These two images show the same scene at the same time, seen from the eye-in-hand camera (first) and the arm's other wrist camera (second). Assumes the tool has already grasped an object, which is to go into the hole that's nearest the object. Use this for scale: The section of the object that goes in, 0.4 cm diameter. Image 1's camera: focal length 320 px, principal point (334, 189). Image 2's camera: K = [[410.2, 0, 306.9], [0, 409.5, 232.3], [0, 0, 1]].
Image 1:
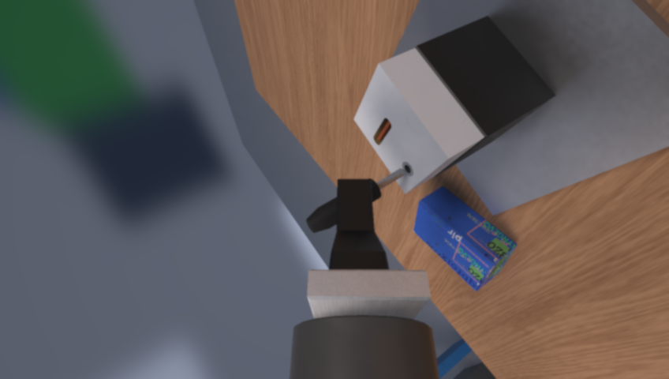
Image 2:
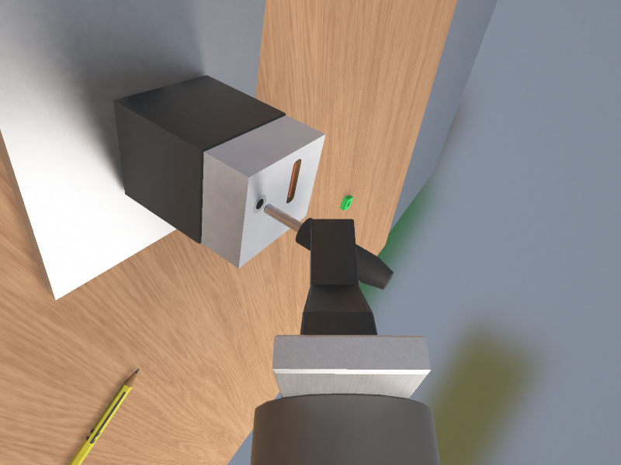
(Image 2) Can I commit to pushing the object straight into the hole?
Yes. It's lined up and straight, so push it straight in.
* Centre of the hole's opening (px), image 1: (407, 169)
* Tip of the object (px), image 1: (402, 171)
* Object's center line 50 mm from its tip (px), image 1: (316, 222)
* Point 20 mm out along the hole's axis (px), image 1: (375, 187)
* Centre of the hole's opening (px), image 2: (259, 204)
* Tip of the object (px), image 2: (266, 207)
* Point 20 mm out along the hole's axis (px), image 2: (301, 228)
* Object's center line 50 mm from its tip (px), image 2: (379, 275)
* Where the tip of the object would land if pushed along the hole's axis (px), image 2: (260, 204)
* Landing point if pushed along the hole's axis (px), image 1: (407, 168)

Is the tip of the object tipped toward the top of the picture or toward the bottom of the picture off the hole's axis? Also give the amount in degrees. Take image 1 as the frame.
0°
